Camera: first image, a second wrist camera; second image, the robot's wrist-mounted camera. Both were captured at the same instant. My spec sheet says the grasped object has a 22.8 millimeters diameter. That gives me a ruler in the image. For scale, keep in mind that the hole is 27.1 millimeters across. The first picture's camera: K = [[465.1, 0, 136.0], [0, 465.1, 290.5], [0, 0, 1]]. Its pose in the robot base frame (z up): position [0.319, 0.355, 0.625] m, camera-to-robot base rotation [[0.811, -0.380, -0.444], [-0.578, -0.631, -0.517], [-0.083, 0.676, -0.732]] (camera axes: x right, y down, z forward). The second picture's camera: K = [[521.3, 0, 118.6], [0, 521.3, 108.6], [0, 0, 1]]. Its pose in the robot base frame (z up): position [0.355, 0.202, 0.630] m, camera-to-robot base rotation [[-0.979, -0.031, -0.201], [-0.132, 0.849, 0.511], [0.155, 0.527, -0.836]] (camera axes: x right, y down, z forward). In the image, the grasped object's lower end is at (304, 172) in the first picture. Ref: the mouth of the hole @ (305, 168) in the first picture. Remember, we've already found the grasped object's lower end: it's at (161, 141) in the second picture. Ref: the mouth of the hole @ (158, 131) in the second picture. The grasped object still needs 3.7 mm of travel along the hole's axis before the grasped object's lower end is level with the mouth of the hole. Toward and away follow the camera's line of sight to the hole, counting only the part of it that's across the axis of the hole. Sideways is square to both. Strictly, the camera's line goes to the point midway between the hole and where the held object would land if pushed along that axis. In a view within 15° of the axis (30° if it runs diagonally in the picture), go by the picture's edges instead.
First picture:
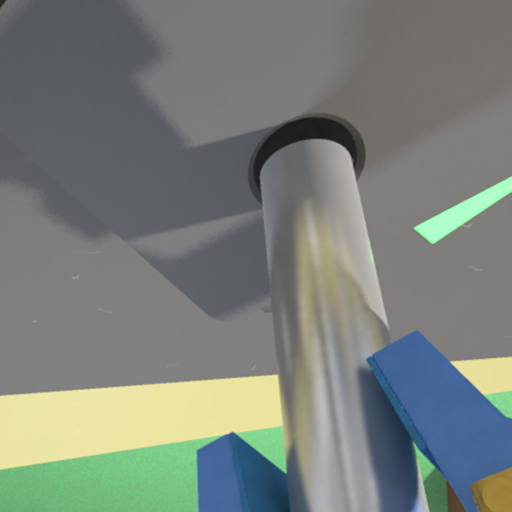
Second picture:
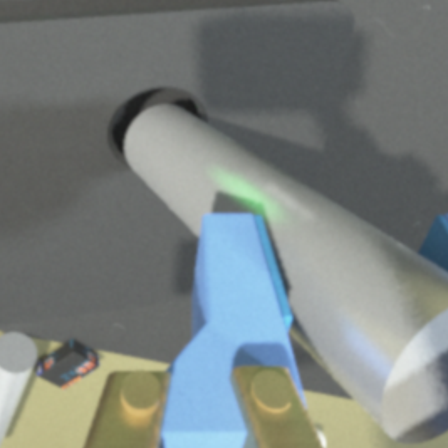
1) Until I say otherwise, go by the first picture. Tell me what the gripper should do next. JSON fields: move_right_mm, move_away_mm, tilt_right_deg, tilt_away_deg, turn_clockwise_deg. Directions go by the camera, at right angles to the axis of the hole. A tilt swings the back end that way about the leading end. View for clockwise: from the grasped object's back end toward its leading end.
{"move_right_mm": 0.4, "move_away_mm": 1.2, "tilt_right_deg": 8, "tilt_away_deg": -16, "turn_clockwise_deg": 0}
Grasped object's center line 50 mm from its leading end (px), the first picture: (331, 349)
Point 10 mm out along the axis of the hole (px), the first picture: (312, 187)
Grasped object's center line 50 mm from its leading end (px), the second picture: (263, 224)
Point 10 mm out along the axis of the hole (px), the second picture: (165, 151)
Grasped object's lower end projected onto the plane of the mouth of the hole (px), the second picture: (158, 134)
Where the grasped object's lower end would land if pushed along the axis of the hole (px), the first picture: (302, 165)
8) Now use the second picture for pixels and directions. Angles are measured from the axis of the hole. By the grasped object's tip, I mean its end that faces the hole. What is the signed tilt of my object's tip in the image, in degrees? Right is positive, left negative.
-16°
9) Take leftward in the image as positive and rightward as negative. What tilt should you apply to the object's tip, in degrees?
-16°
